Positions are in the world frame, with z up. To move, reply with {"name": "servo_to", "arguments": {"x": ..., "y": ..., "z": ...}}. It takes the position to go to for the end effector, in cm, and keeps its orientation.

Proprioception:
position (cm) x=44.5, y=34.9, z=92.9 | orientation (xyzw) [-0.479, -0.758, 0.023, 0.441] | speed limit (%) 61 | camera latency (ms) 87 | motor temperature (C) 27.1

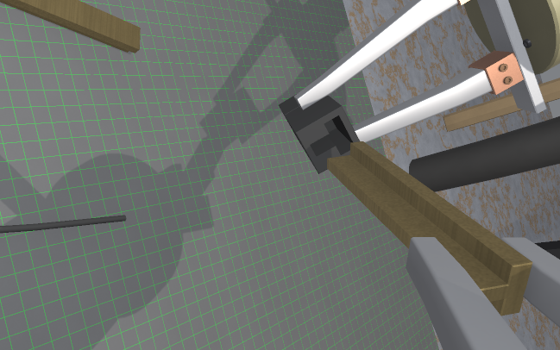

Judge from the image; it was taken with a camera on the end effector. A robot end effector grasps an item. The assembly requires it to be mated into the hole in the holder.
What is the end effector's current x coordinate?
44.5 cm
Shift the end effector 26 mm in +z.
{"name": "servo_to", "arguments": {"x": 44.5, "y": 34.9, "z": 95.5}}
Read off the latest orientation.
[-0.479, -0.758, 0.023, 0.441]
